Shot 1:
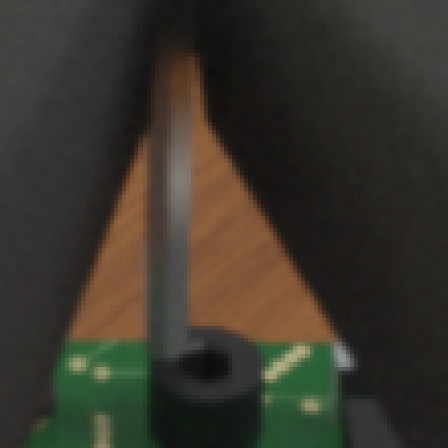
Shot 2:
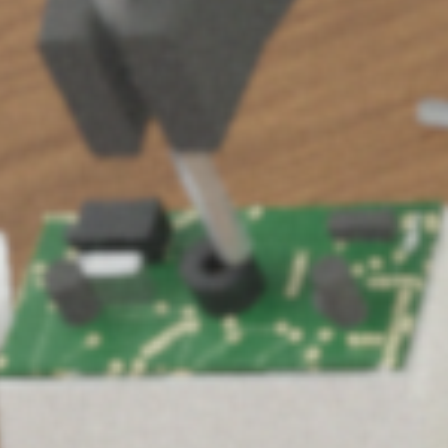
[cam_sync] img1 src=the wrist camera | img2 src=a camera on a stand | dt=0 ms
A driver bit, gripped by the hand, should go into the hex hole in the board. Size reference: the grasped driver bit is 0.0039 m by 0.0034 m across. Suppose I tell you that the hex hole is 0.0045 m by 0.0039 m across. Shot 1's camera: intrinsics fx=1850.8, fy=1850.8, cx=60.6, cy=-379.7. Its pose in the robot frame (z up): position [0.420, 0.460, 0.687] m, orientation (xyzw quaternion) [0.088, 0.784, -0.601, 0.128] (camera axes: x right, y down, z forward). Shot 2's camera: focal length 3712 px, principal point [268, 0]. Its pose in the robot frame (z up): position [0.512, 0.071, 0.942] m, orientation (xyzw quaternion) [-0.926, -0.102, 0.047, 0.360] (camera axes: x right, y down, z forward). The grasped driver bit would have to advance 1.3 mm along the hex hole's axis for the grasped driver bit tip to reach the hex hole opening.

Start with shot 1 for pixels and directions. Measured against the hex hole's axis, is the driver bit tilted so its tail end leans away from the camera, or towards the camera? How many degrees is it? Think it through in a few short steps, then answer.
Tip at [164, 346]
20 mm back along its center line: [168, 113]
If it were straight, that would be at [168, 113]
The difference has a component of 0.0 px away from the camera
At about 6.99 px/mm, that's 0.0 / 6.99 = 0.0 mm
Its tail end leans asin(0.0 / 20) = 0° that way
Final answer: 0°

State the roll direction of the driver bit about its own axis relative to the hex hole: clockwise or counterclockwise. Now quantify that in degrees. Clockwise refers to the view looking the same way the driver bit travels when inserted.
Can't tell exactly from this view: somewhere between 5° clockwise and 25° counterclockwise. I'd look again from closer, or from another side.

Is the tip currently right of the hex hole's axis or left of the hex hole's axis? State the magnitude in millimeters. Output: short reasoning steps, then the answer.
Tip at [164, 346], hex hole at [206, 361]
Gap along the axis ≈ 1.3 mm
Pushed straight in, it lands at [164, 361]
Its miss has a component of 41.5 px left
Scale that way ≈ 13.04 px/mm
Offset = 41.5 / 13.04 = 3.2 mm
Final answer: 3.2 mm left
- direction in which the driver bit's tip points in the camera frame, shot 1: [0.00, 0.97, 0.26]
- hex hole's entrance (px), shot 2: [215, 260]
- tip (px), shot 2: [237, 252]
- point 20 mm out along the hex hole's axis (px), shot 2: [160, 148]
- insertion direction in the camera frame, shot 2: [0.31, 0.69, 0.65]
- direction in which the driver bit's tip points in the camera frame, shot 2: [0.31, 0.69, 0.65]
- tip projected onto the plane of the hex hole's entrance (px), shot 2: [240, 259]
